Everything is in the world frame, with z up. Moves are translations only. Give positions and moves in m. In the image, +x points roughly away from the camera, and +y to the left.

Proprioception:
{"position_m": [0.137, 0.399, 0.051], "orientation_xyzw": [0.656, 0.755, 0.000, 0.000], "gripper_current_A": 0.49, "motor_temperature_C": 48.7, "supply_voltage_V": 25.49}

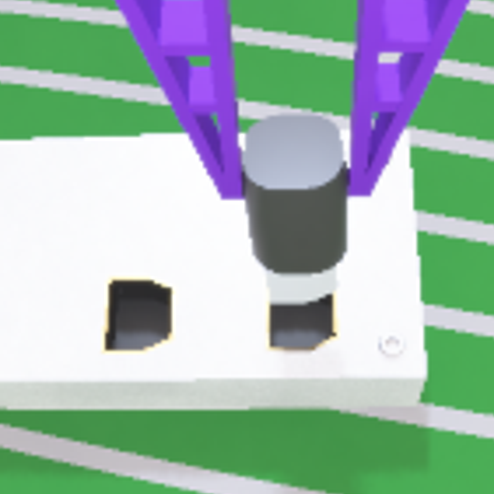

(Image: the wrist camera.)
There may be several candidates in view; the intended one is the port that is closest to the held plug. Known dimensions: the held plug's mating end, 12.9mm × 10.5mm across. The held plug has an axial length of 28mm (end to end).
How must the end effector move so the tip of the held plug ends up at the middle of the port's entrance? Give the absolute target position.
[0.137, 0.399, 0.036]
